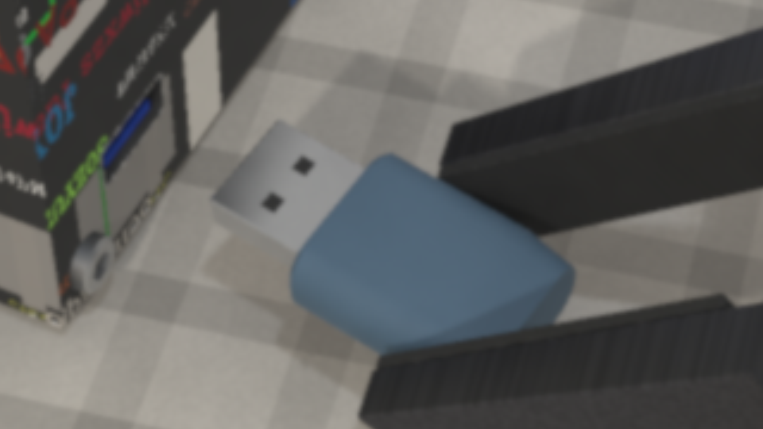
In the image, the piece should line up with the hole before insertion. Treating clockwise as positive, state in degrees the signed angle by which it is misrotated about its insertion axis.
-10°
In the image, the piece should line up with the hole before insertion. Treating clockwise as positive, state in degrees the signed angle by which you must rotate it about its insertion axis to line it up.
+10°
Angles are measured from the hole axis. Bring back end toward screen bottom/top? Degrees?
Toward screen top, 9°
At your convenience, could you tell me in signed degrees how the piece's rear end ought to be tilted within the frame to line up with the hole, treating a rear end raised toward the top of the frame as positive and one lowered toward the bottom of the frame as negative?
+9°
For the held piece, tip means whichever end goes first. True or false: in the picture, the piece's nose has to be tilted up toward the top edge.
False
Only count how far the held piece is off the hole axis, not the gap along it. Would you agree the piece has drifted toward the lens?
Yes
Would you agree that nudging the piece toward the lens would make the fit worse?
Yes
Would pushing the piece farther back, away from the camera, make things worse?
No
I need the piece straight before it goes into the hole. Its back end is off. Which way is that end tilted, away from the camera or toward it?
Toward the camera.
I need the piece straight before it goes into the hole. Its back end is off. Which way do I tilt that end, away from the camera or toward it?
Away from the camera.
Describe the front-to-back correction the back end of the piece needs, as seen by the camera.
Leaning away from the camera
